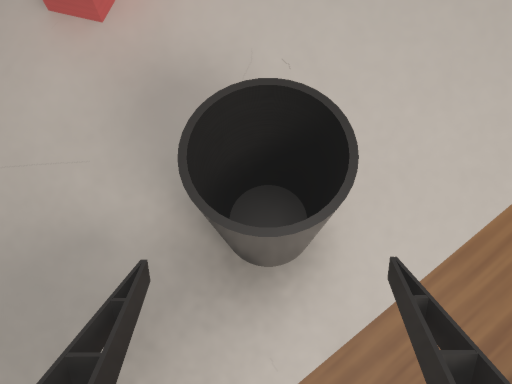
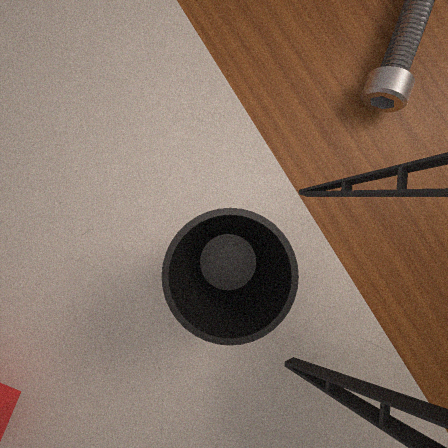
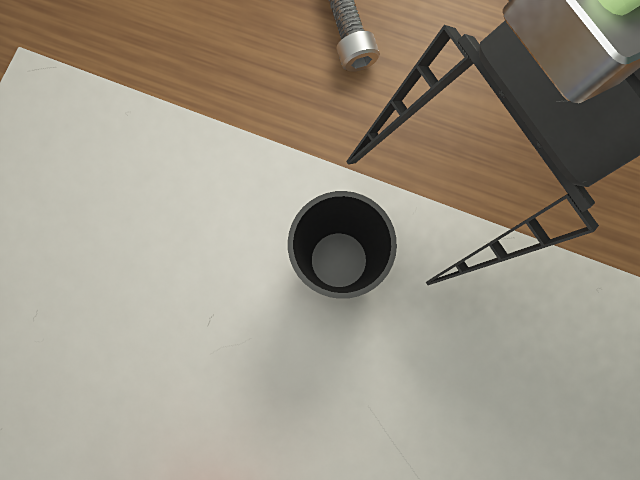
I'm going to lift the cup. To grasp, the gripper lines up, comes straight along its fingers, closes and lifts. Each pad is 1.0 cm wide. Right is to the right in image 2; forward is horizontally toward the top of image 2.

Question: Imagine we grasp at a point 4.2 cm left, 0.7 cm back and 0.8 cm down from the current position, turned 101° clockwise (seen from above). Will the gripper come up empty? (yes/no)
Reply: no
